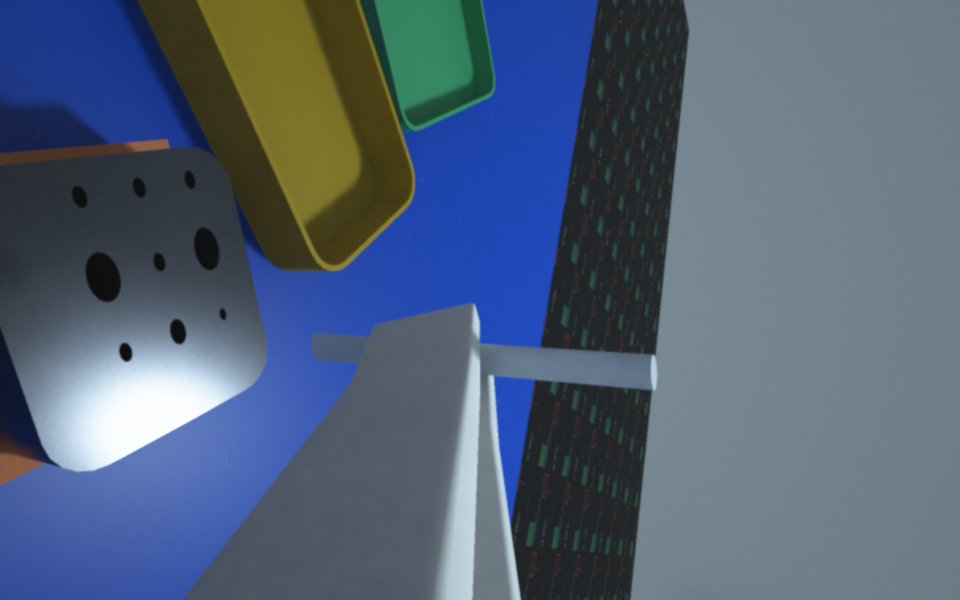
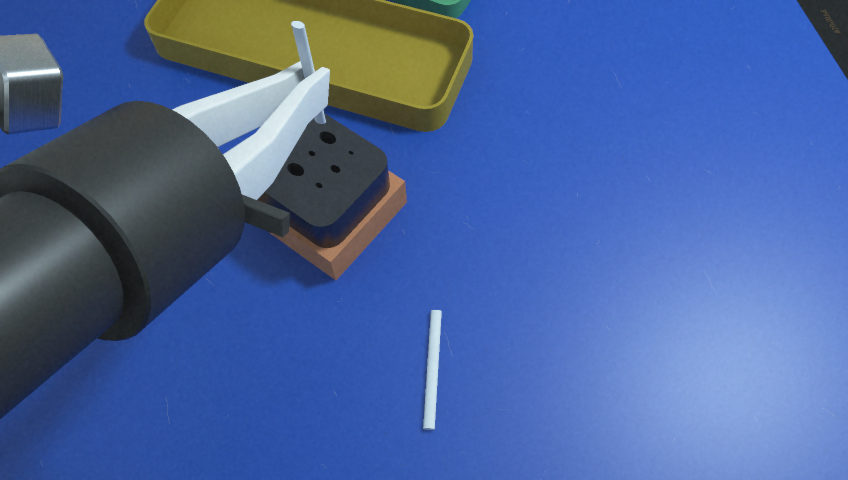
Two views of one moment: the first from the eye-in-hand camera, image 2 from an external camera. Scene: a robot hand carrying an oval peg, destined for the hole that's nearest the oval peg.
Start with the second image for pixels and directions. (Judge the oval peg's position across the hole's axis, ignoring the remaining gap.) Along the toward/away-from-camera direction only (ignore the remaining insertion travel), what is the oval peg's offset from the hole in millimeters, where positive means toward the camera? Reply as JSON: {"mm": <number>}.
{"mm": 1.8}
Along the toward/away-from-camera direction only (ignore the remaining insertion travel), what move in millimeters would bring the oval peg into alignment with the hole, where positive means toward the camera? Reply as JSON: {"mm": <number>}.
{"mm": -1.8}
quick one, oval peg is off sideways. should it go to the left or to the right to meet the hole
to the right
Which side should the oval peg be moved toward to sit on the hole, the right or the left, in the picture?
right
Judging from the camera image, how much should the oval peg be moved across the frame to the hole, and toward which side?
2.3 mm toward the right
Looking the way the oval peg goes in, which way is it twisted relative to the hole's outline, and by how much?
Counterclockwise, 13°
